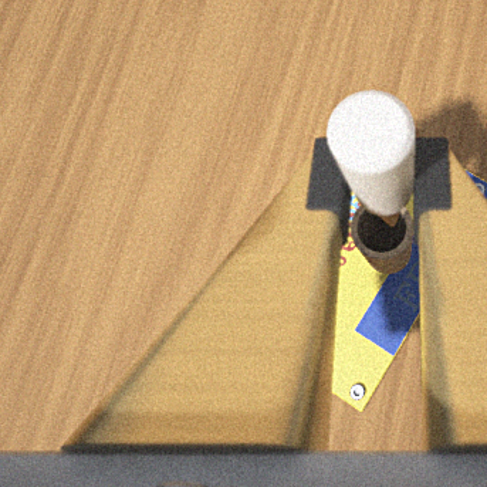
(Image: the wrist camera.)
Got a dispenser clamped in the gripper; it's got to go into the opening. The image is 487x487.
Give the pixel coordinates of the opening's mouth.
(381,227)

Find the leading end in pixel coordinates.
(392,223)

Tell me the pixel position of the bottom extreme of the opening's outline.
(381,252)

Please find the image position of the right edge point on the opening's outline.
(406,227)

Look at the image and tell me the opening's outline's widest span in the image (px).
50 px

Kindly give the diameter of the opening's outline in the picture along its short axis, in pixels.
49 px

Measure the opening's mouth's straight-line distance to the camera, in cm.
15.8 cm

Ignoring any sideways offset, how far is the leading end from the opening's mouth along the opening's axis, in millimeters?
Hard to tell from nearly end-on: about 3 to 20 mm. A side view would help.

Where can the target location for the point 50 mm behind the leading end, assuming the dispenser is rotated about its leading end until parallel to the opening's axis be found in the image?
(385,180)

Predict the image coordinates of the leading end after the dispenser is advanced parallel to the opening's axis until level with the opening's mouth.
(393,228)

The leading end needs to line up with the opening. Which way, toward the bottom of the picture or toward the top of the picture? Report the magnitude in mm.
up, 0.2 mm

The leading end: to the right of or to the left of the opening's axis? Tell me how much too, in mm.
right, 3.4 mm

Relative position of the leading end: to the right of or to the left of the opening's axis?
right

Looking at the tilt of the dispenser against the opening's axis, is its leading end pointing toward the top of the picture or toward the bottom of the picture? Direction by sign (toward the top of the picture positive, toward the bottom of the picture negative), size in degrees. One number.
0.6
